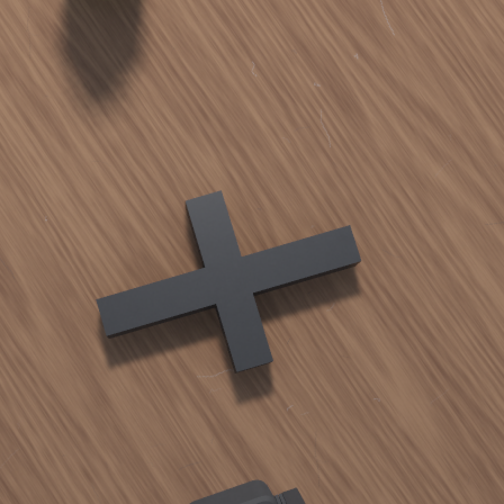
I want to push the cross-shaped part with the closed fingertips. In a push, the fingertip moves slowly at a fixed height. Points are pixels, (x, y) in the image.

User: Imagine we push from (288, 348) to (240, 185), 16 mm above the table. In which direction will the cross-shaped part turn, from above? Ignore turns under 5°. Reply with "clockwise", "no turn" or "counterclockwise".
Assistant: counterclockwise
